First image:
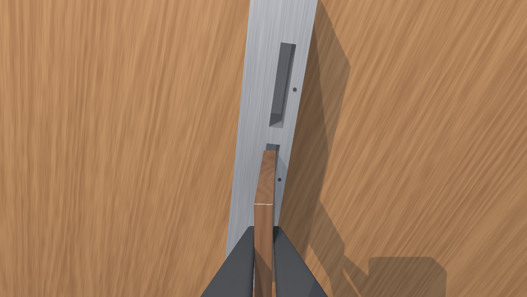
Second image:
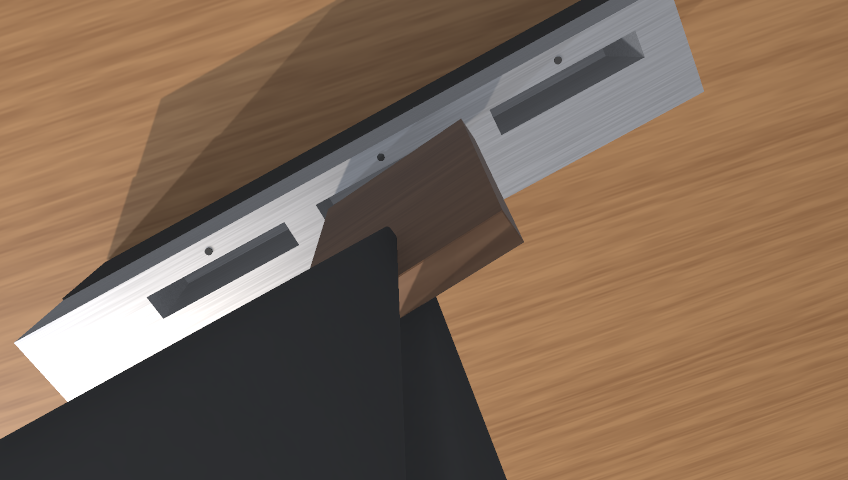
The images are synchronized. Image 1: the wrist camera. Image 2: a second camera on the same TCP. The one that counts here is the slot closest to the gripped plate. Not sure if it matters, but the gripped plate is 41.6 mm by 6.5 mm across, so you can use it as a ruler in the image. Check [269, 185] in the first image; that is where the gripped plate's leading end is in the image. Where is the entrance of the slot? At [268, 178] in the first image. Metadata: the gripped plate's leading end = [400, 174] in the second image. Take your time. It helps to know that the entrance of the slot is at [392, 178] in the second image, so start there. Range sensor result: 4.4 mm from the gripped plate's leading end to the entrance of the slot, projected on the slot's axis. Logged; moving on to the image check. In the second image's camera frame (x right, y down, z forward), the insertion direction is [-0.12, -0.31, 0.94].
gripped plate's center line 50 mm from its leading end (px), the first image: [264, 236]
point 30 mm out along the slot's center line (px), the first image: [268, 209]
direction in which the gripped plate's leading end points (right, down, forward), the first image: [0.05, -0.29, 0.96]
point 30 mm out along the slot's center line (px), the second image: [401, 208]
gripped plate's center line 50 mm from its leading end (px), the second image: [401, 261]
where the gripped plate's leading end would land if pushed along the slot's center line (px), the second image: [399, 171]
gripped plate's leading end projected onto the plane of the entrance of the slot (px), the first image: [269, 181]

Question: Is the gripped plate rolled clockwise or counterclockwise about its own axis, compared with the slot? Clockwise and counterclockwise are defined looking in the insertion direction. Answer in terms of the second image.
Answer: counterclockwise

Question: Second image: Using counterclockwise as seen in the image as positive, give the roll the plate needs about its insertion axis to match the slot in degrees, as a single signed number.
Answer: -7

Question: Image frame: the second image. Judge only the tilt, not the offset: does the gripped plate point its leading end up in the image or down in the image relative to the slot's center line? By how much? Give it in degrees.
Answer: up, 6°

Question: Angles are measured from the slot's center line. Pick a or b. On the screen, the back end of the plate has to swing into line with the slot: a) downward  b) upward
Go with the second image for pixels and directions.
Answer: b

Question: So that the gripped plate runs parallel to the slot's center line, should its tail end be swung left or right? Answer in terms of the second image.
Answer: right

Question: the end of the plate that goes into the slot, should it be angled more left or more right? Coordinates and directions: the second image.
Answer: left

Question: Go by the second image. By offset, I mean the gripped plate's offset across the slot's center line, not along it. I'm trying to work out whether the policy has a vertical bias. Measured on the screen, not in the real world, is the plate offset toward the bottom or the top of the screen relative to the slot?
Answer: Top

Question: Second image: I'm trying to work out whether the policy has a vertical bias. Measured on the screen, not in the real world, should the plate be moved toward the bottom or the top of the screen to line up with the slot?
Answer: Bottom
